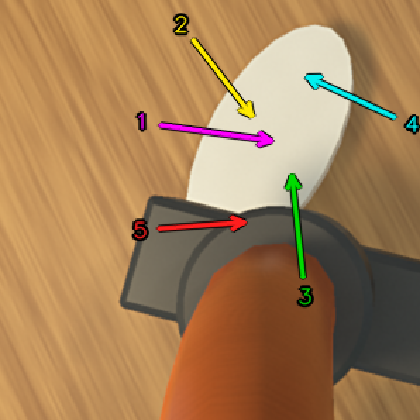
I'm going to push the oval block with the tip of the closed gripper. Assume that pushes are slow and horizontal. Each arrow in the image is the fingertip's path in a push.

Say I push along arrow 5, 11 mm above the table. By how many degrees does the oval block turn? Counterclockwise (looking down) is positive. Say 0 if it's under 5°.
20
